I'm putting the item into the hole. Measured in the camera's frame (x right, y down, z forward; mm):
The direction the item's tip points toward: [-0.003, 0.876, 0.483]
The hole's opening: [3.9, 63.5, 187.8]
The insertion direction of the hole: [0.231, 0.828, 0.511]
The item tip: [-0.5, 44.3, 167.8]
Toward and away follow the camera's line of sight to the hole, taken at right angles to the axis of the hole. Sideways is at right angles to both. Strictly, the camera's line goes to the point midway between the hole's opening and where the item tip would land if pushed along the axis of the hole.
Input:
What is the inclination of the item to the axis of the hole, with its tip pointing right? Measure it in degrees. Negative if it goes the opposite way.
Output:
-14
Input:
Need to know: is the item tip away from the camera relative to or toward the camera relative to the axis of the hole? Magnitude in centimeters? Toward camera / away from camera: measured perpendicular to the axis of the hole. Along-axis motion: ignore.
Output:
0.7 cm toward
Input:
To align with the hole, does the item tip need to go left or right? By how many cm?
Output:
0.0 cm
